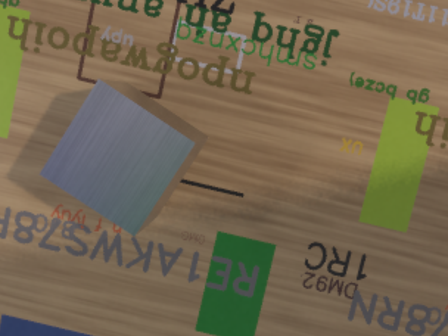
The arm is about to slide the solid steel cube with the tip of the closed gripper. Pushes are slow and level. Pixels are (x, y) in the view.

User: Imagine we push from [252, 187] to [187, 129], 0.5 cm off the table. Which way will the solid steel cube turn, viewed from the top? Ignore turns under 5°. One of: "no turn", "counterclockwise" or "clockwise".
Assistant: counterclockwise
